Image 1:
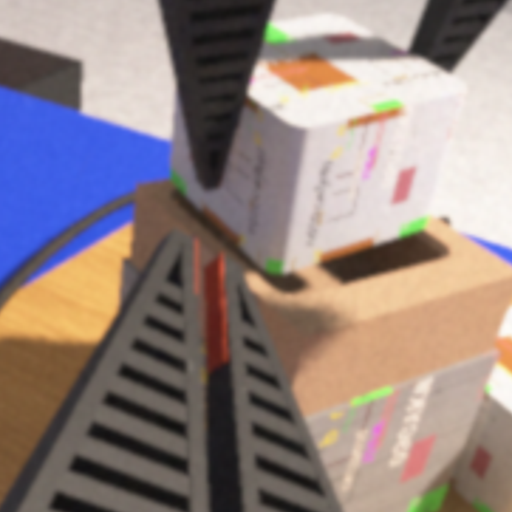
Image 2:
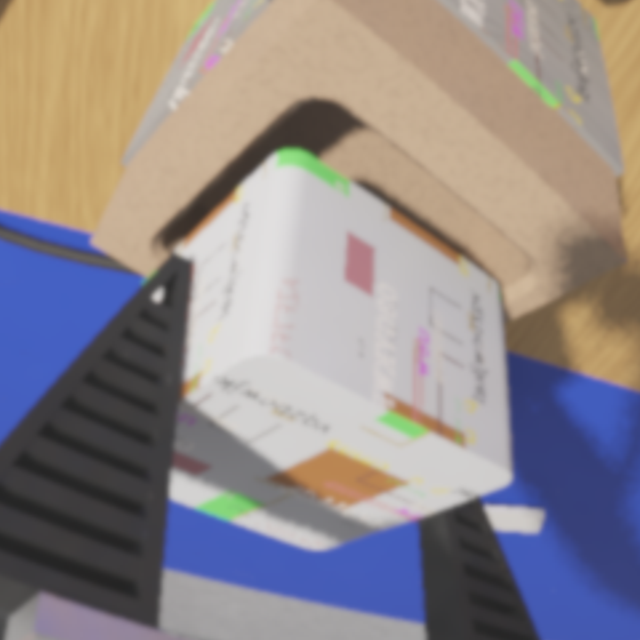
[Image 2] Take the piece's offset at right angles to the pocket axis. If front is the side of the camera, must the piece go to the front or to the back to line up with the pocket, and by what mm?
To the front, 6.1 mm.
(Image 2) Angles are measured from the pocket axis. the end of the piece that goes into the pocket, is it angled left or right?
left
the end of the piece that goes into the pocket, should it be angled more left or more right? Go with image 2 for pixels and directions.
right
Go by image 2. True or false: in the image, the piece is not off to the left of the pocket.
False
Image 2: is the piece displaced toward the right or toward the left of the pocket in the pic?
toward the left
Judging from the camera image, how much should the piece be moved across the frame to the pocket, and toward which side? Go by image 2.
3.5 mm toward the right
